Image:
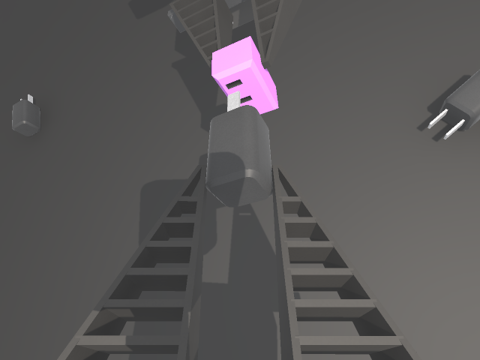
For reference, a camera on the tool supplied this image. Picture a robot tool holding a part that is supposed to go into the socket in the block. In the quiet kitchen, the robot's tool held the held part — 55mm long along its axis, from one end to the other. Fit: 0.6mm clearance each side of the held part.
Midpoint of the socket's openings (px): (239, 92)
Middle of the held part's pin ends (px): (239, 102)
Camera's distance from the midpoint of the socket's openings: 16.5 cm
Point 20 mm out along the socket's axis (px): (240, 122)
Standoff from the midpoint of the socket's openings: 7.5 mm
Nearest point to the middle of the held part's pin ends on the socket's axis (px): (239, 103)
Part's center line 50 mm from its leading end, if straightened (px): (244, 189)
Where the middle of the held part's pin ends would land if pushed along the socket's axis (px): (239, 91)
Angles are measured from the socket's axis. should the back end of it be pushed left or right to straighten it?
right
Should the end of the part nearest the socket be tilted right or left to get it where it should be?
left
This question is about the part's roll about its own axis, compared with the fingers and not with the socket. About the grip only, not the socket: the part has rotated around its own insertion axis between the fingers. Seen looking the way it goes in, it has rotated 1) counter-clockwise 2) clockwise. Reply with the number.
1
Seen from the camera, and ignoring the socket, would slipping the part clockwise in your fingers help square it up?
Yes
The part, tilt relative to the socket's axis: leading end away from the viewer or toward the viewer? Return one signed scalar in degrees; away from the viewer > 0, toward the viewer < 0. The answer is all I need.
+6
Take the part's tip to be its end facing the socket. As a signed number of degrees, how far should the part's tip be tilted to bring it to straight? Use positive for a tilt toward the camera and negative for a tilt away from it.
+6°
